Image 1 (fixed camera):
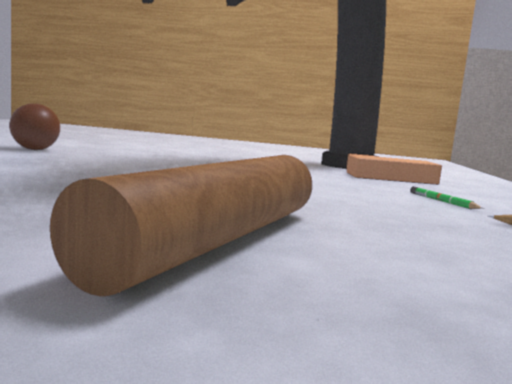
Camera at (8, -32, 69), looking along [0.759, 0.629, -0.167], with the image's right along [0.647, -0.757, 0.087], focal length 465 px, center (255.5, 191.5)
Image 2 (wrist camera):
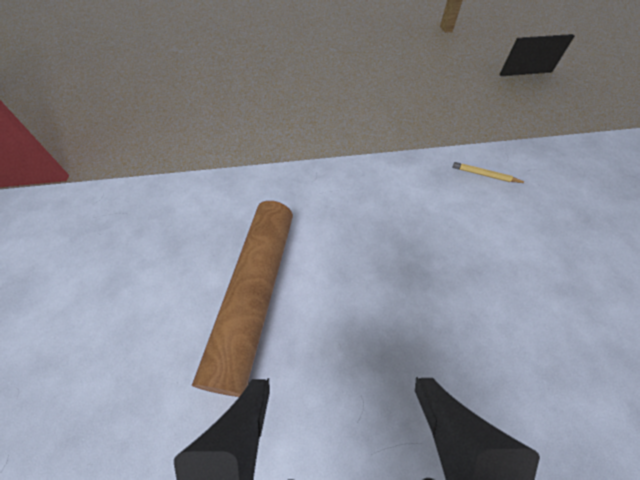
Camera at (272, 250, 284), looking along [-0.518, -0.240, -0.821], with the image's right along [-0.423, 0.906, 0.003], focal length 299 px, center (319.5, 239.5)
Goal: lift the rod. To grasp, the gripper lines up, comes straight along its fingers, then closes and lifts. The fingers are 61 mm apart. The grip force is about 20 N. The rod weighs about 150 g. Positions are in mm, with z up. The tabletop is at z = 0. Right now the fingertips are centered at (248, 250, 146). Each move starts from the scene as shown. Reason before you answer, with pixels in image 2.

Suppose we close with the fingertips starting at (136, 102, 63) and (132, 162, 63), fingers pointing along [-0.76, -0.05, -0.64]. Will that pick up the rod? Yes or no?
Open fingertips: (239, 212) and (297, 230)
Their height above the table: 63 mm
Way in: clear.
Between the pads: nothing. They close 24 mm to the side of it.
Answer: No

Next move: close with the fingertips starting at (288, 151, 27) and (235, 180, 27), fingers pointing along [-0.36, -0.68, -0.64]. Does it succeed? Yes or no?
Open fingertips: (191, 404) and (261, 354)
Their height above the table: 27 mm
Way in: clear.
The fingers overlap it by 15 mm from their tips.
They meet a corner or a slope.
That's too steep for friction to hold.
Answer: No

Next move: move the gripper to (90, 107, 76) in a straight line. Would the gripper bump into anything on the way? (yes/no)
Path of the gripper's tip: (342, 384) to (267, 173)
Height above the table: 146 mm to 76 mm
Nothing is in the way.
Answer: no
